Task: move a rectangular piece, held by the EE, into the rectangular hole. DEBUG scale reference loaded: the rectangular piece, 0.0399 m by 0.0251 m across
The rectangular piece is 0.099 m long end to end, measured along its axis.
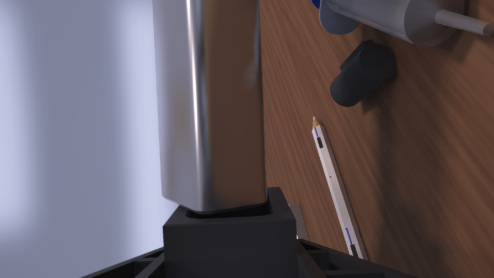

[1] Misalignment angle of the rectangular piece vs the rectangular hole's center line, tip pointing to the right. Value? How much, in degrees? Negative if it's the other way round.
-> -1
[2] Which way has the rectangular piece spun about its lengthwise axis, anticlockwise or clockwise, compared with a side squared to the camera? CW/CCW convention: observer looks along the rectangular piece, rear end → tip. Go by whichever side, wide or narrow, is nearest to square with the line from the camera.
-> anticlockwise
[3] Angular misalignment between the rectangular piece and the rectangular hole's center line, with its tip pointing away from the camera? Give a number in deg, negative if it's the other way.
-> -1
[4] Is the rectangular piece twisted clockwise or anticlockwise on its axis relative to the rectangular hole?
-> anticlockwise
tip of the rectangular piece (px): (211, 200)
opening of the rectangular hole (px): (232, 202)
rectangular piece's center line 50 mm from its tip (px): (204, 55)
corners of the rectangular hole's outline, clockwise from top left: (201, 192), (267, 189), (274, 214), (185, 219)
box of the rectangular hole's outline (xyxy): [185, 189, 274, 219]
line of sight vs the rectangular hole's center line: 78°
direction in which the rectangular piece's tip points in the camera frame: [0.04, 1.00, 0.03]
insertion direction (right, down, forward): [0.05, 1.00, 0.05]
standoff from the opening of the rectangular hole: 0.8 mm
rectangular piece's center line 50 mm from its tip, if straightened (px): (203, 54)
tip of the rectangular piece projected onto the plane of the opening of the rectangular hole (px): (211, 203)
